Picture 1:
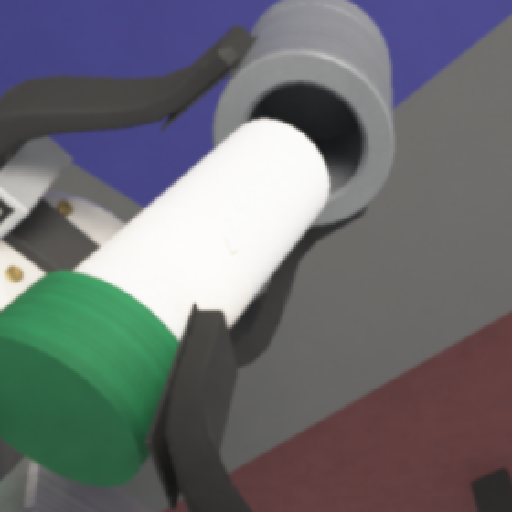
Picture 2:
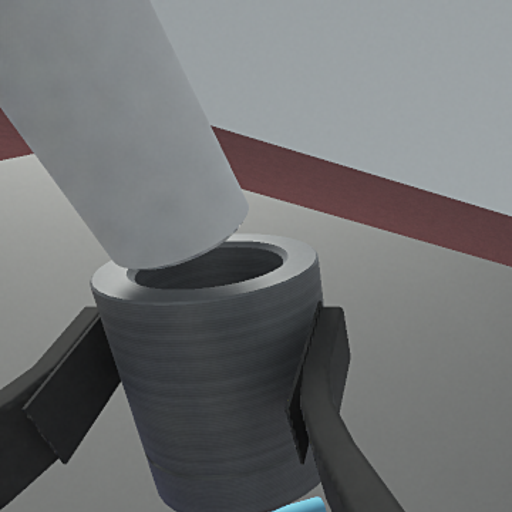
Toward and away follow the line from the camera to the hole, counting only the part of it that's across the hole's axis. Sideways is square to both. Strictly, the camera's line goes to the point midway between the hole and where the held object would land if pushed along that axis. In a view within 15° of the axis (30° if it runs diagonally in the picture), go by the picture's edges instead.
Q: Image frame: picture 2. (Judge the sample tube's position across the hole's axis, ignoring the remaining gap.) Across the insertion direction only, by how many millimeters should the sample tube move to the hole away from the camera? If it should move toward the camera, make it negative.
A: +4.5 mm

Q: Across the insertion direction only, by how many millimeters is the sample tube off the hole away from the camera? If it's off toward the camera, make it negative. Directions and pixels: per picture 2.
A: -4.5 mm

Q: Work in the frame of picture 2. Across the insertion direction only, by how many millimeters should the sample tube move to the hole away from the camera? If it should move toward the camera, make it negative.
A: +4.5 mm

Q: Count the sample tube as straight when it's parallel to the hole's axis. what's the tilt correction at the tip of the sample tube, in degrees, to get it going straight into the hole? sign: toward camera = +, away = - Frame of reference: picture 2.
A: +9°

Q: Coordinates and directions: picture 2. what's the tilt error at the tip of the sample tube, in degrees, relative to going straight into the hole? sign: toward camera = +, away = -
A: -9°

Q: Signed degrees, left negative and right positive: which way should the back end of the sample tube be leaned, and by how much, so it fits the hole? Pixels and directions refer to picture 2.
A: +16°

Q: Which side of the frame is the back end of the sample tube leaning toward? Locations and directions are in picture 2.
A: Left

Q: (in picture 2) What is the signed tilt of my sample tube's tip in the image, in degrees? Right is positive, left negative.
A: 16°

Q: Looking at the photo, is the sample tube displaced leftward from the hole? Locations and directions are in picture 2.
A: Yes
